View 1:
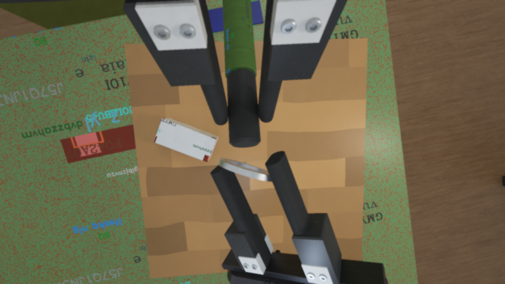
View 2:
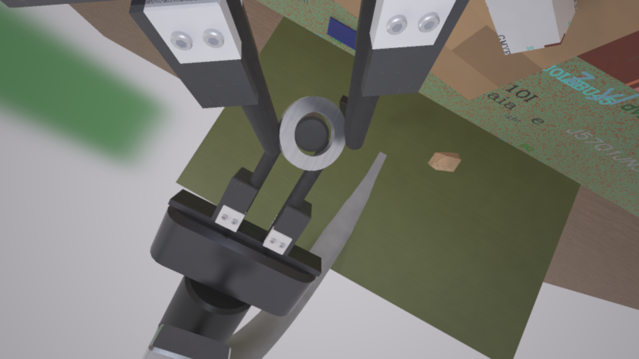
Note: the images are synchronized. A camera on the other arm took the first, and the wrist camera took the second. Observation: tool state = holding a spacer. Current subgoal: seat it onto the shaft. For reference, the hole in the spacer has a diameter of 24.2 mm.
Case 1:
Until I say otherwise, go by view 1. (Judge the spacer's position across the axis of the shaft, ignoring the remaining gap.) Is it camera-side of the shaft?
No.
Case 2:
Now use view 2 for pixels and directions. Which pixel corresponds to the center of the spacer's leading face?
(312, 133)
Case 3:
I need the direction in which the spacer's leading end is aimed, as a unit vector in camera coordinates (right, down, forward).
[-0.43, -0.24, 0.87]
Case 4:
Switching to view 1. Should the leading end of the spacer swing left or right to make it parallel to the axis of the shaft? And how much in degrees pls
Left, 20 degrees
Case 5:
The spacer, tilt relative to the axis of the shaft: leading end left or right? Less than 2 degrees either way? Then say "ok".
Right
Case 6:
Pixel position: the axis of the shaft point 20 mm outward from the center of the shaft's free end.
(246, 173)
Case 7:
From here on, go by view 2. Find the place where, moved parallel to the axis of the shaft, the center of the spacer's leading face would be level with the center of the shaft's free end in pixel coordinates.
(311, 130)
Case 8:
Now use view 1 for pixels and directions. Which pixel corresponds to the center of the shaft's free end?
(245, 144)
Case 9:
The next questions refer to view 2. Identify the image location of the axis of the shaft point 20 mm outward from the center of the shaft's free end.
(311, 139)
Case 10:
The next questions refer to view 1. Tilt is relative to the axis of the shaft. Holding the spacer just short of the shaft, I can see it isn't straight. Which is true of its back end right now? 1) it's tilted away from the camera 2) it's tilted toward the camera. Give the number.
1
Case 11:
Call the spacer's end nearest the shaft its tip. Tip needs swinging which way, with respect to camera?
Away from the camera.
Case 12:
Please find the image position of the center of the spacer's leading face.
(247, 166)
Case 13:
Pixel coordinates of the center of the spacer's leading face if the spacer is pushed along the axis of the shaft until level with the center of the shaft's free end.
(246, 145)
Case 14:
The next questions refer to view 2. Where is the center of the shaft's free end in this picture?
(311, 134)
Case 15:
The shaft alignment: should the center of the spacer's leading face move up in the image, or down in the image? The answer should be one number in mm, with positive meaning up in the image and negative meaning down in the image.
-2.4
